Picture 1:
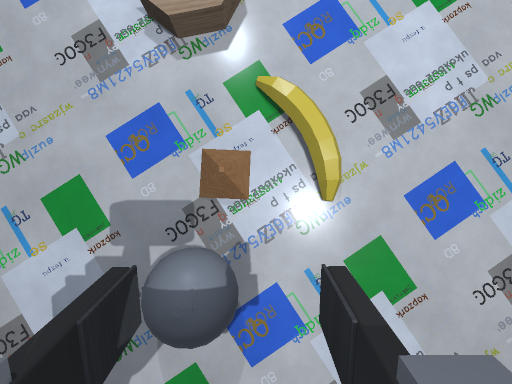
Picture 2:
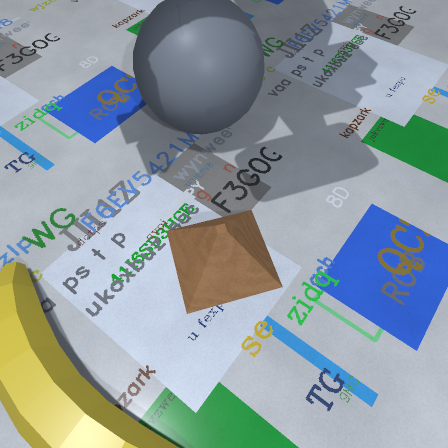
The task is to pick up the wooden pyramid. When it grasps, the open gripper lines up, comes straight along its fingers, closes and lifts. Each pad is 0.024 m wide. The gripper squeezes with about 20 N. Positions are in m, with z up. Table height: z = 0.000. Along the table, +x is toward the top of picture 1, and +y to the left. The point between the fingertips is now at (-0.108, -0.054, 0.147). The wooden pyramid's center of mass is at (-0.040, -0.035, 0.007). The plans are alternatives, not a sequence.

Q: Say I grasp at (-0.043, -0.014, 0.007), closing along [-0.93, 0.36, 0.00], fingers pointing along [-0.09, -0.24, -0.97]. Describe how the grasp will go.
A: It slips out of the fingers as they lift.

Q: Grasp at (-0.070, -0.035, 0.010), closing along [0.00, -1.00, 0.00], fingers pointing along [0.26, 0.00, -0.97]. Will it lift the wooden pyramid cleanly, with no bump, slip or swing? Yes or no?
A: No
